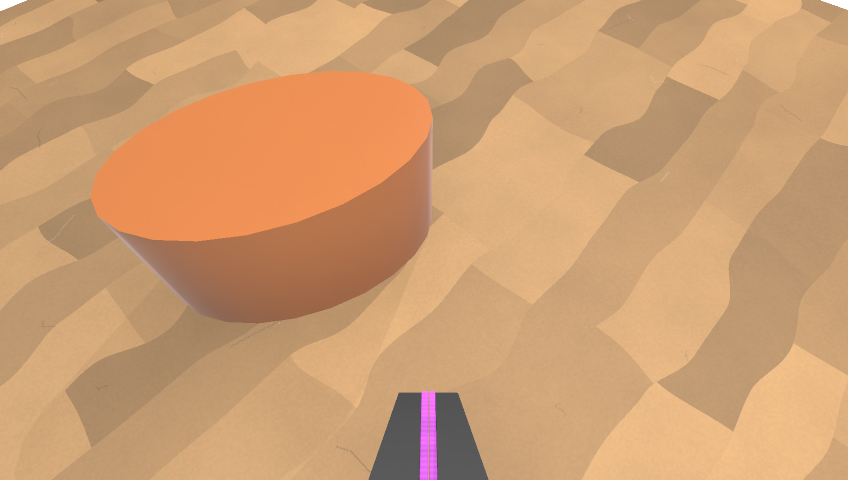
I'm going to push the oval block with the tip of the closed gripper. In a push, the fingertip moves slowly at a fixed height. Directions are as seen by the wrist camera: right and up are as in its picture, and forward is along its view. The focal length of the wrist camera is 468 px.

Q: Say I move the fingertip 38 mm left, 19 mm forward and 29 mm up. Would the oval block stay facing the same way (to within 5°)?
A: No

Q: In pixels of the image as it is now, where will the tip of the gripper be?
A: [290, 268]
